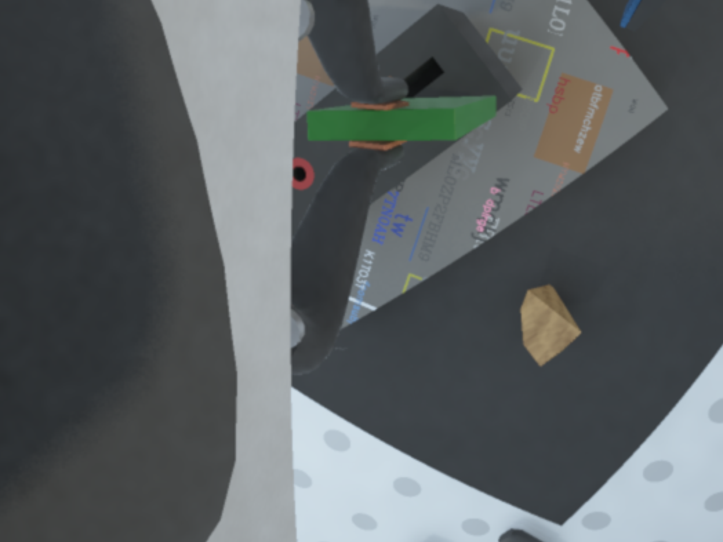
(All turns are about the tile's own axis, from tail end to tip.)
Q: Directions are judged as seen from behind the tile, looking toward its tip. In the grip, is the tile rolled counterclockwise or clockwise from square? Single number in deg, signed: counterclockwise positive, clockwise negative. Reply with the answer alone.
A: 5
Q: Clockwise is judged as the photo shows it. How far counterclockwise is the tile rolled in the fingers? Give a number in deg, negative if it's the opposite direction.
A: 5
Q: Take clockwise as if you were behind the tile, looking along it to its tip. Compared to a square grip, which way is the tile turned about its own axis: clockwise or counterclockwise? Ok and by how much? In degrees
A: 5 degrees counterclockwise
